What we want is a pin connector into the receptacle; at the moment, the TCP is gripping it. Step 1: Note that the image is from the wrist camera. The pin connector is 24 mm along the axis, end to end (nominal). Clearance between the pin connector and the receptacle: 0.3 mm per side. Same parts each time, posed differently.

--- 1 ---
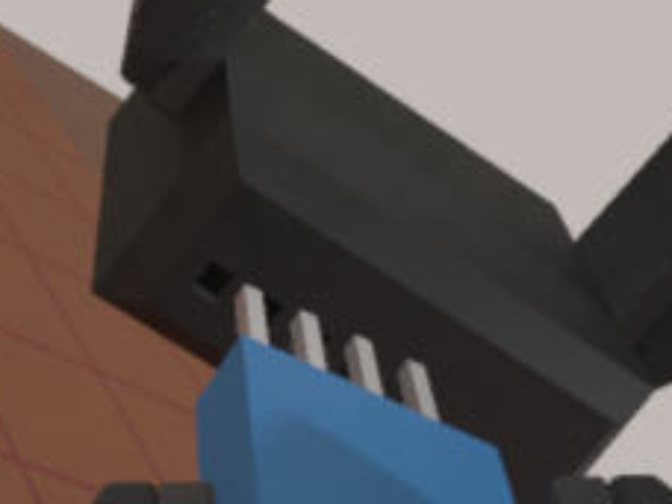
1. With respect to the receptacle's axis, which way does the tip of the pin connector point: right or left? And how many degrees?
0°
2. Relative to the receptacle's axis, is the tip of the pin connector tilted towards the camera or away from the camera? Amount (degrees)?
towards, 5°
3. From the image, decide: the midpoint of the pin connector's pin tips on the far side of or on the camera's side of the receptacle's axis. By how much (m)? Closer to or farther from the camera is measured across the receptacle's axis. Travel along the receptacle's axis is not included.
camera's side, 0.003 m
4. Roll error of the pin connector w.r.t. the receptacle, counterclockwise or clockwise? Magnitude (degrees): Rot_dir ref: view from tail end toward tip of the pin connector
counterclockwise, 6°
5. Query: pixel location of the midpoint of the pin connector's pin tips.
(330, 333)
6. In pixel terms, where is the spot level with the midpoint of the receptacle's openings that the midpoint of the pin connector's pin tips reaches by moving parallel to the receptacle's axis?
(320, 278)

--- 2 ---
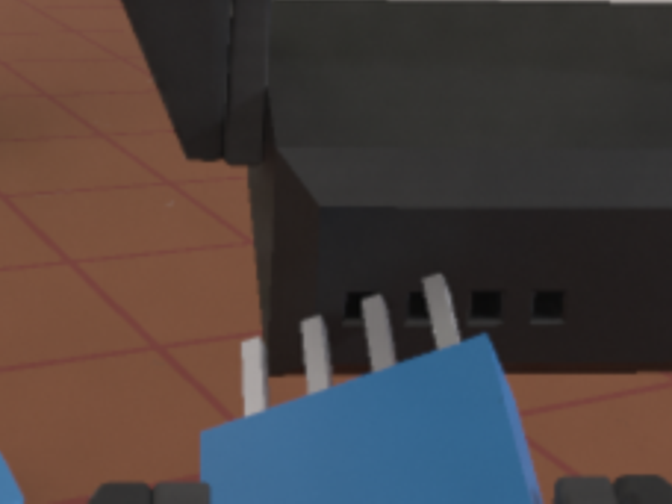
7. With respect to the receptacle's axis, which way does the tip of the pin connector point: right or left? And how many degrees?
right, 3°
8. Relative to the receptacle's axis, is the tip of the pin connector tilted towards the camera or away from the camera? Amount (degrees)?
towards, 8°
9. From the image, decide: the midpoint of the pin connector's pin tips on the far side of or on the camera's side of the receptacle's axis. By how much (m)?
camera's side, 0.002 m
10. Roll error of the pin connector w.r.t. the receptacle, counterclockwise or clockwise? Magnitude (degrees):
counterclockwise, 24°
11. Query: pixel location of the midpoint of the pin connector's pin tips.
(344, 315)
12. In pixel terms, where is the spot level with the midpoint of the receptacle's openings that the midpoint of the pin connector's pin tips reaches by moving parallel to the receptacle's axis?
(342, 308)

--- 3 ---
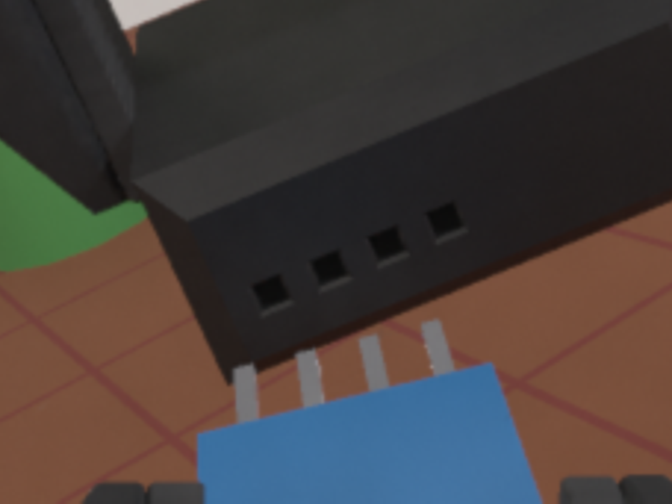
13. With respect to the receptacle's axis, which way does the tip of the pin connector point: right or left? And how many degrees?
right, 1°
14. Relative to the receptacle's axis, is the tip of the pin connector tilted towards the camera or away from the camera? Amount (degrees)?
0°
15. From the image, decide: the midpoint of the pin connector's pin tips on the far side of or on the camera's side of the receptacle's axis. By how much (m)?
far side, 0.004 m
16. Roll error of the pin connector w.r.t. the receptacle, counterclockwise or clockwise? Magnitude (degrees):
clockwise, 9°
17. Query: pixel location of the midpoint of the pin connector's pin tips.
(338, 352)
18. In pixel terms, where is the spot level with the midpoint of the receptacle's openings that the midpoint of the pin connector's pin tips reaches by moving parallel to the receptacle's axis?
(334, 334)

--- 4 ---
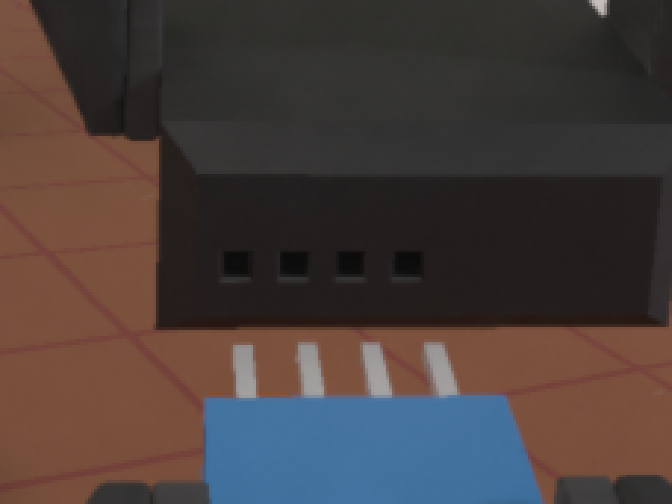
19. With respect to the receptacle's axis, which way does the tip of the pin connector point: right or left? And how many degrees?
0°
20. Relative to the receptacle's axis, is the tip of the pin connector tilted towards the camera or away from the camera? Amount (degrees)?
0°
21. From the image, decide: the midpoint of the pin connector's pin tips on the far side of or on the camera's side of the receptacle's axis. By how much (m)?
0.000 m
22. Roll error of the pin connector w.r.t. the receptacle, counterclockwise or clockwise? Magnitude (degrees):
0°
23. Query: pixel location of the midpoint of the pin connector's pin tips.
(338, 352)
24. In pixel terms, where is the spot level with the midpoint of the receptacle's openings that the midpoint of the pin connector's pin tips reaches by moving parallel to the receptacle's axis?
(322, 266)

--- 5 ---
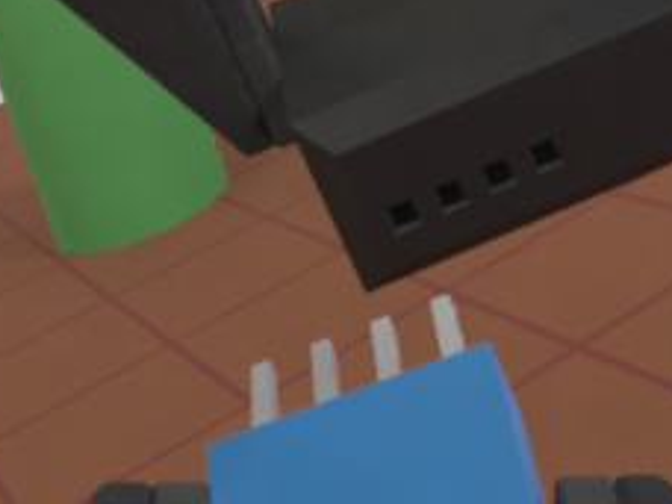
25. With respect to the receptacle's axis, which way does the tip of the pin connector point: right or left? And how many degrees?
right, 3°
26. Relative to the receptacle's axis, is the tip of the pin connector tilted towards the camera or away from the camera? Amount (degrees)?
towards, 3°
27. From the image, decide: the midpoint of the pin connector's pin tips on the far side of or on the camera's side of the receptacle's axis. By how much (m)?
camera's side, 0.004 m
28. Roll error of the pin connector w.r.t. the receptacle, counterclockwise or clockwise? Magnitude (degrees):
clockwise, 1°
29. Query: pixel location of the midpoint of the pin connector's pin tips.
(352, 337)
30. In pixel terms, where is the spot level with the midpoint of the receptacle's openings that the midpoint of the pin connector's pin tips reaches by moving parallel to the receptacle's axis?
(321, 182)

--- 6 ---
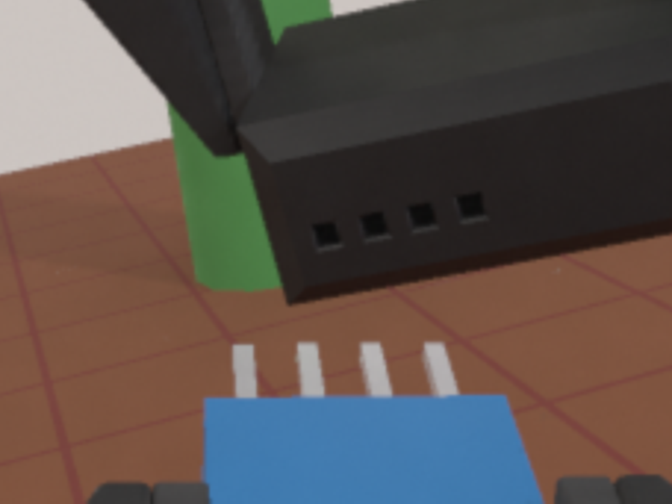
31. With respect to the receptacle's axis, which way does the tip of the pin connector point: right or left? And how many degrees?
left, 13°
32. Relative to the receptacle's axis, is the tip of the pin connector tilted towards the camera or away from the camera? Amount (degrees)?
towards, 2°
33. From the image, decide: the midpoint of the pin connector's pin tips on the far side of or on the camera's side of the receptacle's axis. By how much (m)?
camera's side, 0.002 m
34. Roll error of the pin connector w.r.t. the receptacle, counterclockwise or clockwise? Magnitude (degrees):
clockwise, 18°
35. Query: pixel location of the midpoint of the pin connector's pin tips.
(338, 352)
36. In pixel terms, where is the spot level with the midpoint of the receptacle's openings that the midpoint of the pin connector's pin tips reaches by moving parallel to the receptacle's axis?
(373, 186)
